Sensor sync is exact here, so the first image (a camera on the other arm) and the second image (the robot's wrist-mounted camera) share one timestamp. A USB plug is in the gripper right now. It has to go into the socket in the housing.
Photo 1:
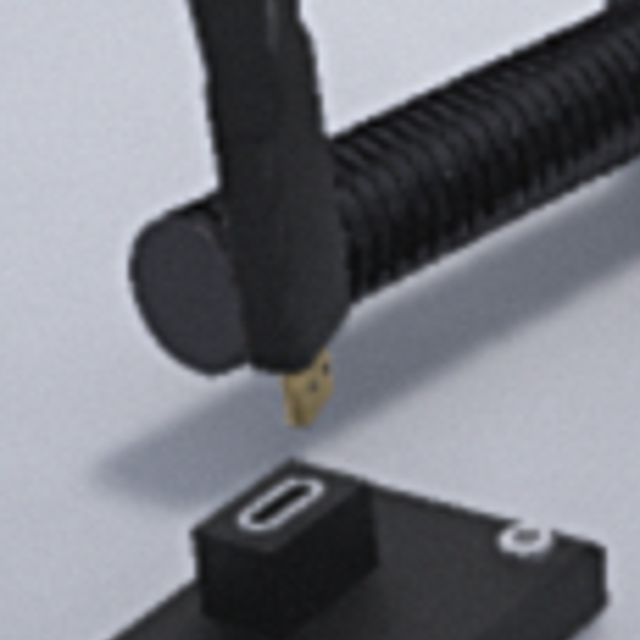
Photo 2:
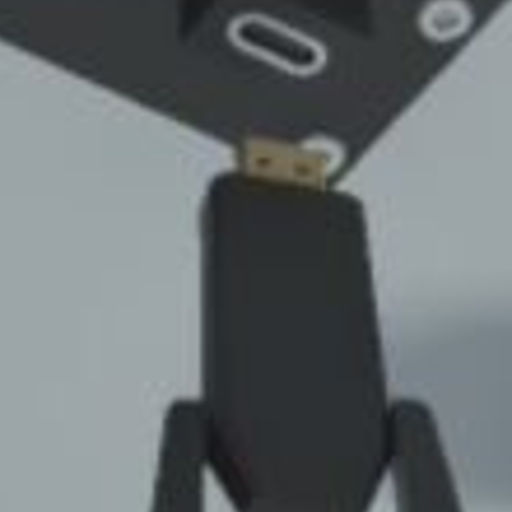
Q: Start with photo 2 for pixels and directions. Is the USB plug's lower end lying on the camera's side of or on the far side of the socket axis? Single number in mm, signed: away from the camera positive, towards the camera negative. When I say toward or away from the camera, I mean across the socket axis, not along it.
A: +4.0
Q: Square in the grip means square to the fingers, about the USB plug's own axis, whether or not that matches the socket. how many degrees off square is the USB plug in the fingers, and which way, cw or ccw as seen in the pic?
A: 14° cw
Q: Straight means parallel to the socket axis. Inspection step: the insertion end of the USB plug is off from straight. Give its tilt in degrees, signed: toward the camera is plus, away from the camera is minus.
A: -2°
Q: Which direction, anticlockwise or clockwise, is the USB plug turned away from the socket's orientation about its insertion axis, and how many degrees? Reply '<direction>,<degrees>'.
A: anticlockwise,18
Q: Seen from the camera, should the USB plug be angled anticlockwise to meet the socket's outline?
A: No
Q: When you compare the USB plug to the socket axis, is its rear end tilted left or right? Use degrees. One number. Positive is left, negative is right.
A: 0
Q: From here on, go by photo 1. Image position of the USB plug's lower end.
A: (311, 408)
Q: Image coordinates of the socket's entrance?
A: (280, 504)
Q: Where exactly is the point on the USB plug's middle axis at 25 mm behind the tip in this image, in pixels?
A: (273, 161)
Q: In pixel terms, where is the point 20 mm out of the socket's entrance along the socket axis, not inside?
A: (256, 314)
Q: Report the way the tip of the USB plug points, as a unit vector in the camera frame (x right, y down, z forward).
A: [0.08, 0.86, 0.50]
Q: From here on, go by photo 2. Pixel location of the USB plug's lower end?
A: (277, 151)
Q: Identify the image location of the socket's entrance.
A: (277, 44)
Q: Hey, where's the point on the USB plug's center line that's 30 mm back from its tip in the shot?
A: (295, 411)
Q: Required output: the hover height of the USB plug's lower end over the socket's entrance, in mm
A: 10.3 mm
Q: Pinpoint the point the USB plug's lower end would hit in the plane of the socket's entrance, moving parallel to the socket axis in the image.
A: (272, 77)
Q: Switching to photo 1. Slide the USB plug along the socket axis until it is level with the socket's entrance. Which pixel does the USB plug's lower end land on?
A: (323, 504)
